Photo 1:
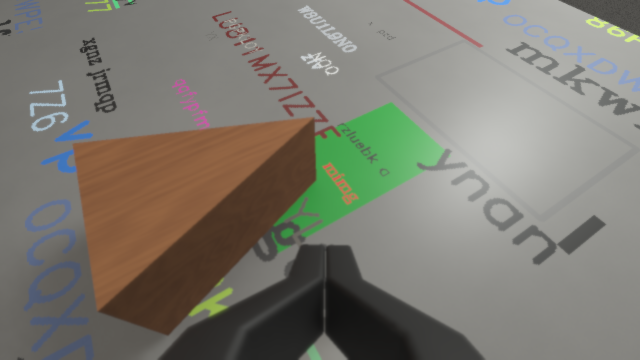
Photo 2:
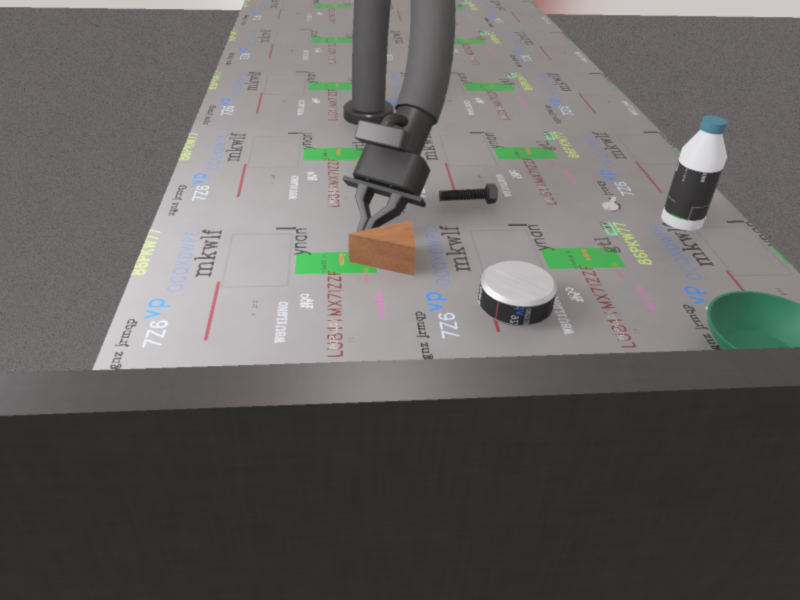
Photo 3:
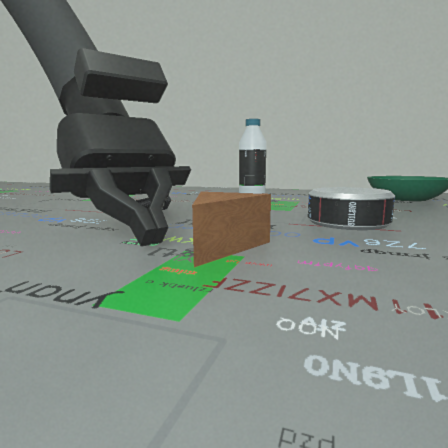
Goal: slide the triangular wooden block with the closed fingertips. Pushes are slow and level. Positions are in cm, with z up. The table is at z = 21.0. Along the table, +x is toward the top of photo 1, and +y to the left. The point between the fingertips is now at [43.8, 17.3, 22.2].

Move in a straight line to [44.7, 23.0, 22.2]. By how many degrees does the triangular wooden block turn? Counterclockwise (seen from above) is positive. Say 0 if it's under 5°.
-33
